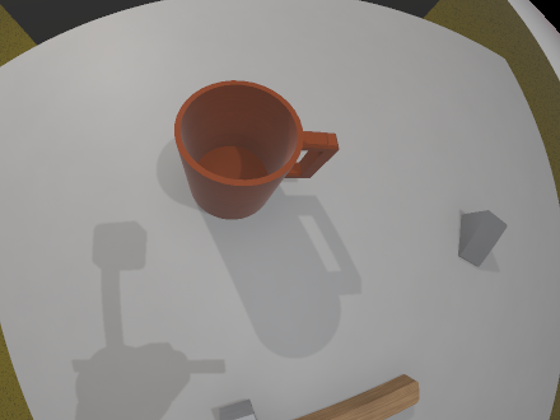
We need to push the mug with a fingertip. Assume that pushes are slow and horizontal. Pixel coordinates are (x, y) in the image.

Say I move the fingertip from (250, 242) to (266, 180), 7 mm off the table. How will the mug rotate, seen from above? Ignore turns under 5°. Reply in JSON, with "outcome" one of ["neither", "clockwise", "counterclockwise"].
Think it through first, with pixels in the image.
In the image, it goes mostly up.
The center of mass is at (242, 162). Projected to the push's height, it's at (239, 177).
The push's line passes right of the center of mass.
Pushing up, right of the center of mass, turns it counterclockwise.
Answer: {"outcome": "counterclockwise"}
